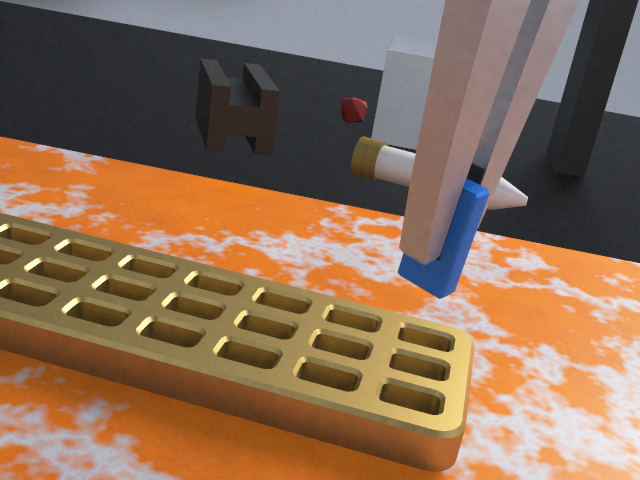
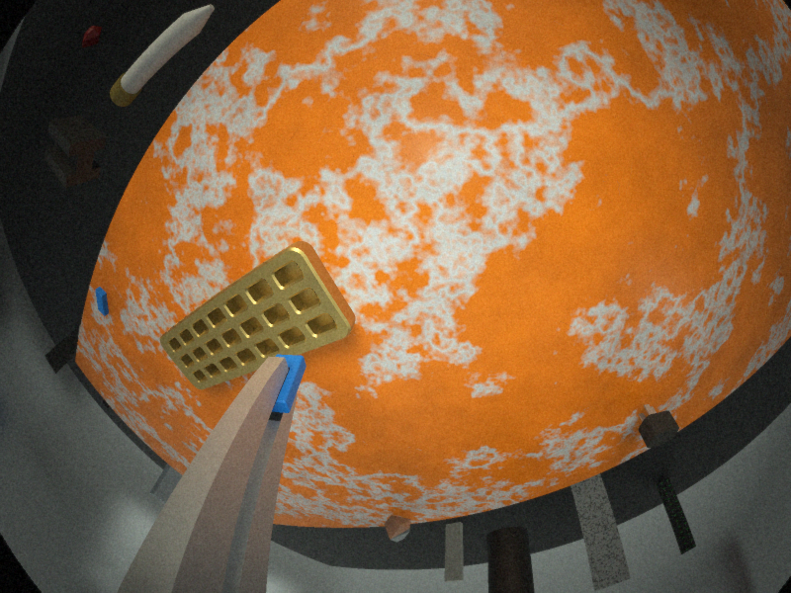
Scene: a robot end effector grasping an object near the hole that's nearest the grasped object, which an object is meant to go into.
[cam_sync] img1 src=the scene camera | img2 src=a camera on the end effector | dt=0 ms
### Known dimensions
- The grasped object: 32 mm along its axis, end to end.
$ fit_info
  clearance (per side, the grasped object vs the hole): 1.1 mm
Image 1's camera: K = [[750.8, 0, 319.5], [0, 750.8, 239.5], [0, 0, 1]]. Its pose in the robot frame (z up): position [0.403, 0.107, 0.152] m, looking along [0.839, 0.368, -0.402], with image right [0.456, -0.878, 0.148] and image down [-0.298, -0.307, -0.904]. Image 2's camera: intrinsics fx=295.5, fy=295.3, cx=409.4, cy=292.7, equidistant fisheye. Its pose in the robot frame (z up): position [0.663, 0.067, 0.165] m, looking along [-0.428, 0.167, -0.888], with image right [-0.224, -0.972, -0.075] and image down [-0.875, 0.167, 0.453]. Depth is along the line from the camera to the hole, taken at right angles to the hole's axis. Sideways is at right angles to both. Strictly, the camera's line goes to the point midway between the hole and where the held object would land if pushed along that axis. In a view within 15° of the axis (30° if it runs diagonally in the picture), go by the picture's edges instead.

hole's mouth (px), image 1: [410, 395]
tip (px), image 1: [425, 283]
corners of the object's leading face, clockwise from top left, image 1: [398, 274], [412, 268], [452, 292], [439, 299]
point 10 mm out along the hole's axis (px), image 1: [417, 367]
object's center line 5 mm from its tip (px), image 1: [430, 268]
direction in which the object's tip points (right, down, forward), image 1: [-0.21, 0.86, 0.46]
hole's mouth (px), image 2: [320, 325]
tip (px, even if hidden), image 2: [291, 360]
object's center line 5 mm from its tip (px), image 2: [288, 366]
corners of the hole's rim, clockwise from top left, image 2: [305, 323], [327, 313], [336, 327], [314, 336]
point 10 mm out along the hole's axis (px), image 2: [315, 335]
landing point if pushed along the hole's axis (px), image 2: [314, 323]
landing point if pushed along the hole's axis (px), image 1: [401, 387]

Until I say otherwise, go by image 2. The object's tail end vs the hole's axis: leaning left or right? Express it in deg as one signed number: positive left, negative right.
-5

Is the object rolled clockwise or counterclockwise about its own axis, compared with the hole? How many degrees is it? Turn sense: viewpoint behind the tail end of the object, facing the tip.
26 degrees clockwise

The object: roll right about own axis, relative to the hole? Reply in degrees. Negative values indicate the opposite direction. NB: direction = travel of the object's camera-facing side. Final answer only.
26

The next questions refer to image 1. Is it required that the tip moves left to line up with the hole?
no

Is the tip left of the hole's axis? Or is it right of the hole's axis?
left

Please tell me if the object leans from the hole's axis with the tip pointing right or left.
left

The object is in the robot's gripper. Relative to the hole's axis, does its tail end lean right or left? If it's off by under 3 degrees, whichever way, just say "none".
right
